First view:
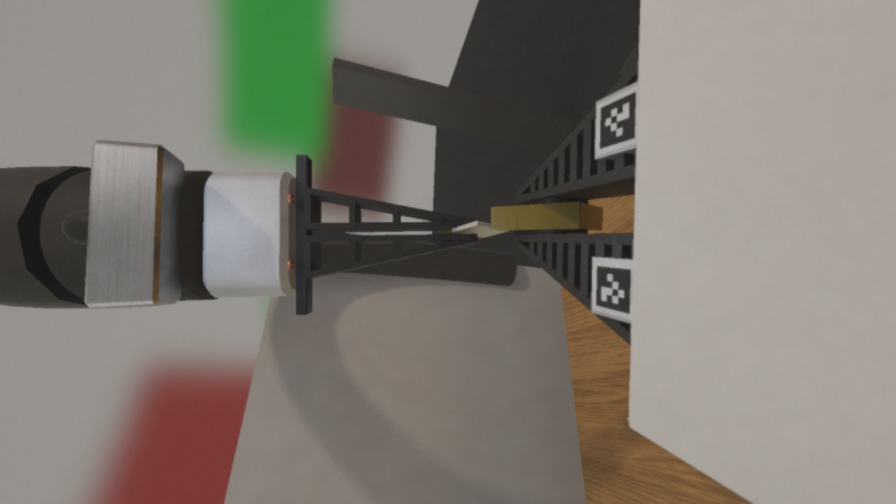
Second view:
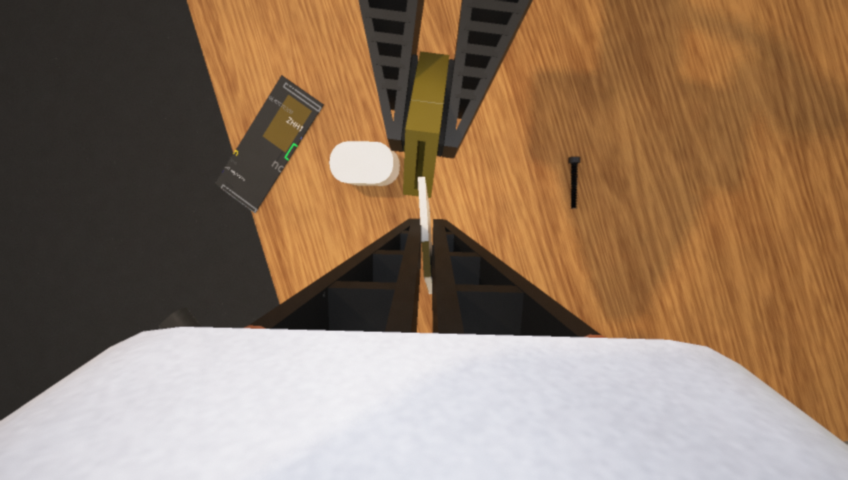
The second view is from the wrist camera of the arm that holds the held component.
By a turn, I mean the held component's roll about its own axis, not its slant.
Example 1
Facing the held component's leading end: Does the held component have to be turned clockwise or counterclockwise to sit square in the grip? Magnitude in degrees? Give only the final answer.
counterclockwise, 4°
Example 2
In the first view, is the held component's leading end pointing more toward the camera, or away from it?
toward
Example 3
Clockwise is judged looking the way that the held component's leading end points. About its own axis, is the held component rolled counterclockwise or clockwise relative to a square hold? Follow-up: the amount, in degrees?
counterclockwise, 4°
